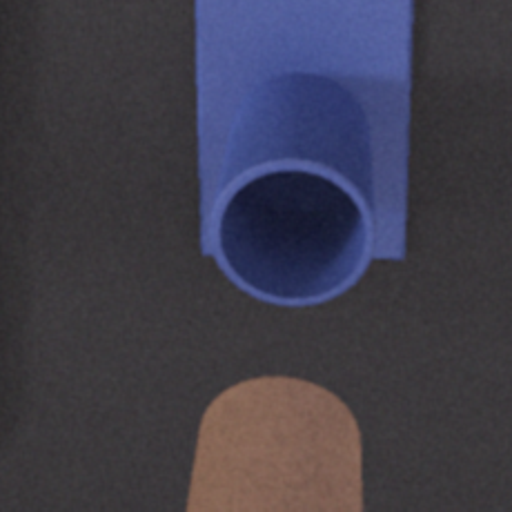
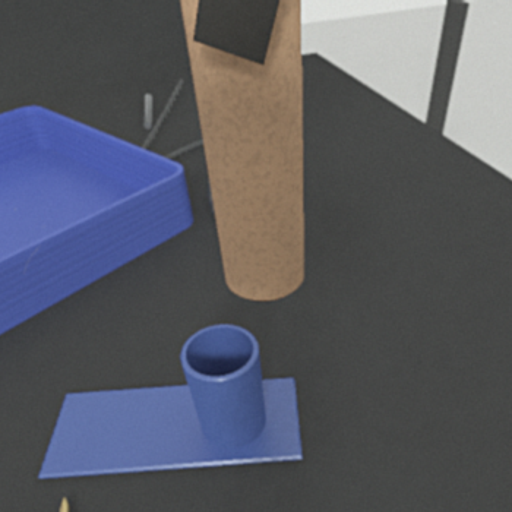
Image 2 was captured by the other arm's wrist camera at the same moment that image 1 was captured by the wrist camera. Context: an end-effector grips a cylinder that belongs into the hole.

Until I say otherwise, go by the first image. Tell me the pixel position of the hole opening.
[292, 236]
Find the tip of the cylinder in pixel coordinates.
[280, 432]
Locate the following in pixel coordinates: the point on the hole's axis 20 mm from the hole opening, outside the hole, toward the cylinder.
[287, 309]
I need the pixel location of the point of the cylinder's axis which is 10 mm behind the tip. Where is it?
[277, 480]
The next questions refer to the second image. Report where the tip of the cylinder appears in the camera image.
[265, 281]
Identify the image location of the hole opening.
[219, 350]
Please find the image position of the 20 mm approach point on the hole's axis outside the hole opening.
[208, 298]
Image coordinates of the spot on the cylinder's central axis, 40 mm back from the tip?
[251, 115]
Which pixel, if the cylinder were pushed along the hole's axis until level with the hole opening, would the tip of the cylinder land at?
[271, 349]
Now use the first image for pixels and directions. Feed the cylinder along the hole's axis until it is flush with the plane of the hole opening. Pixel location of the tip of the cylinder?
[287, 329]
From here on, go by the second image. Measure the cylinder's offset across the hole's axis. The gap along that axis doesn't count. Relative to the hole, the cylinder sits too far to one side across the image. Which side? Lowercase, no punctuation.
right
